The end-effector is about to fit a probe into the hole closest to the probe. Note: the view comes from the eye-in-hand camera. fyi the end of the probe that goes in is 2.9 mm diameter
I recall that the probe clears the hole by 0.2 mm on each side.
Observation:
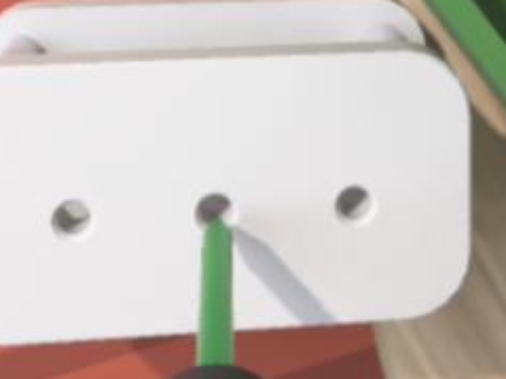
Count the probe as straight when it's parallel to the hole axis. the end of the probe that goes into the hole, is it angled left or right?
right
